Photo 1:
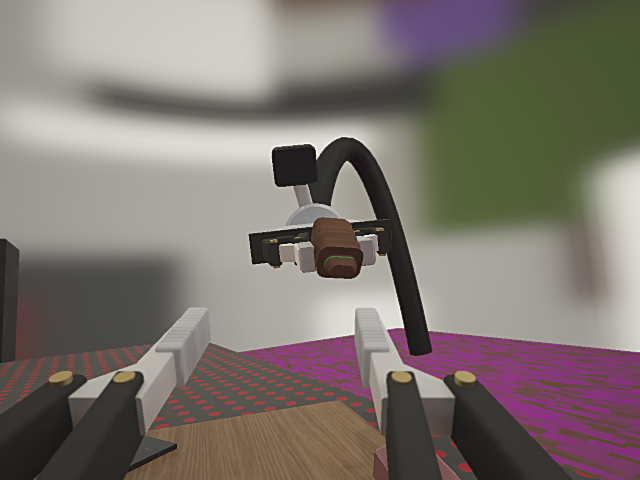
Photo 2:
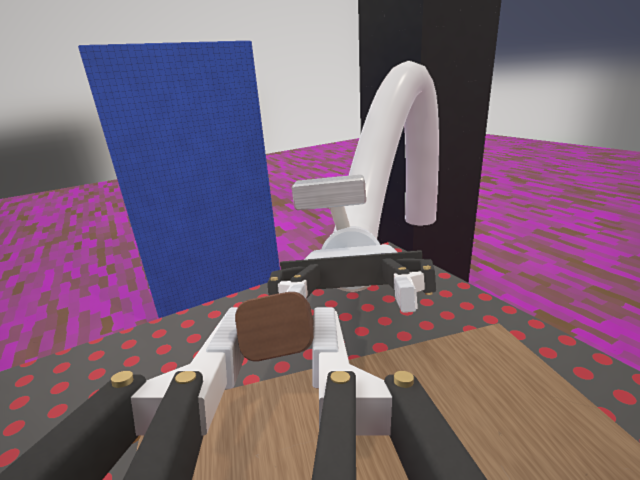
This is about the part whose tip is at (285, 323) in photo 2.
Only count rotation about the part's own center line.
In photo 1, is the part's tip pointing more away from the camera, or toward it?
toward
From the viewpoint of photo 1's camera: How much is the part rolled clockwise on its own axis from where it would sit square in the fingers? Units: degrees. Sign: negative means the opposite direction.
11.5
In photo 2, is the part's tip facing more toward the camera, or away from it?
away
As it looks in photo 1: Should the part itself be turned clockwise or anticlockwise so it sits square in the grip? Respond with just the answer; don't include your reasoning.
anticlockwise
